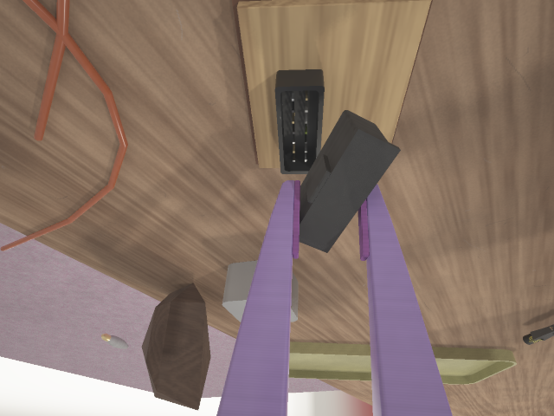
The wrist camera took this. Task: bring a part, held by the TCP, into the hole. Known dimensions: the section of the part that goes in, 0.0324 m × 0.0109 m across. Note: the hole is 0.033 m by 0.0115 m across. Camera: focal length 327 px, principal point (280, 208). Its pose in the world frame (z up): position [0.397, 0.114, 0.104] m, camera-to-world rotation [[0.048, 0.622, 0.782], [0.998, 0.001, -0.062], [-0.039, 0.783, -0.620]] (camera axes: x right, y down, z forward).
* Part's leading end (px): (332, 164)
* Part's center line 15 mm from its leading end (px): (338, 188)
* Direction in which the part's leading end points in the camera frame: [0.02, -0.53, 0.85]
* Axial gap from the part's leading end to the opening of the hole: 13 mm
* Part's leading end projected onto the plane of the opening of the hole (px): (329, 136)
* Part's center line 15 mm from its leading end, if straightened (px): (335, 202)
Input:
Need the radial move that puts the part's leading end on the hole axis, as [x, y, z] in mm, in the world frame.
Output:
[-0.2, -9.9, 0.0]
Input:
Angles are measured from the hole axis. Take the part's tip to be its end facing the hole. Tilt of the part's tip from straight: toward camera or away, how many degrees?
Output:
Away, 19.6°
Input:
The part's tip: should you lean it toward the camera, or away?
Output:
toward
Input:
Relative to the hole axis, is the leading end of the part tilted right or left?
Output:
Left
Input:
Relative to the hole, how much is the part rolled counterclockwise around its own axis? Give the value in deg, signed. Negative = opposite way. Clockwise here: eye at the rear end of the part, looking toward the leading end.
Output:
-27.5
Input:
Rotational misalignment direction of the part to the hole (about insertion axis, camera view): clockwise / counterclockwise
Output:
clockwise
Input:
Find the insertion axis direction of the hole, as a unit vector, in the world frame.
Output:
[0.00, 0.00, -1.00]
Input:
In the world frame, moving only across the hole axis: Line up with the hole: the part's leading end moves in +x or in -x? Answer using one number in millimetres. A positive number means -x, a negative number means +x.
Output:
0
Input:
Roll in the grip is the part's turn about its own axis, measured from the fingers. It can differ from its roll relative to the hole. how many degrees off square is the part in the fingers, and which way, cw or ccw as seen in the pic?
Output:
26.6° cw
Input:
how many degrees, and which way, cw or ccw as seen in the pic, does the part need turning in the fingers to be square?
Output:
26.6° ccw
